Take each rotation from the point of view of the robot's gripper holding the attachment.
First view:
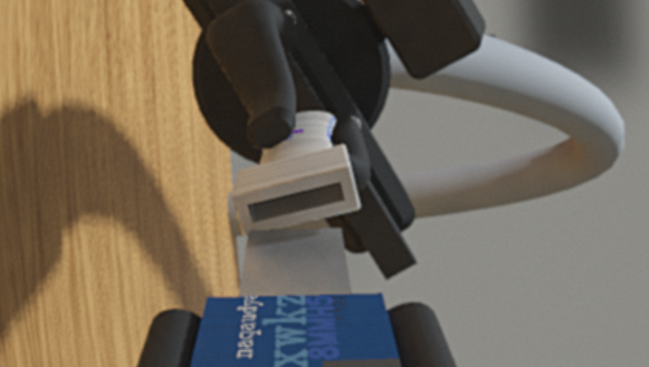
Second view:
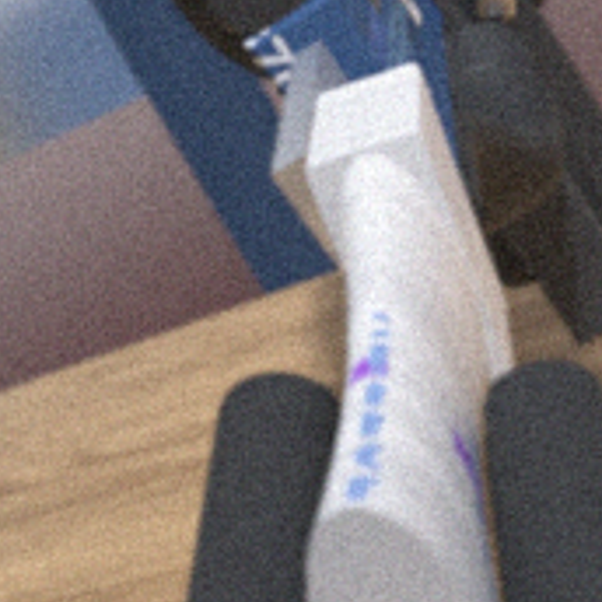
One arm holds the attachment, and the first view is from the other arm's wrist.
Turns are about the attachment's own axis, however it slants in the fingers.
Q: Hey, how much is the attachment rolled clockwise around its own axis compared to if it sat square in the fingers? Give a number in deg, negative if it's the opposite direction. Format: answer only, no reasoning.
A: -17.3

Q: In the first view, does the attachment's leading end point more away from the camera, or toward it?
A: toward

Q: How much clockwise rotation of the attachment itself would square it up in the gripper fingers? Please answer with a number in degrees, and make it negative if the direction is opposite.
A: +17.3
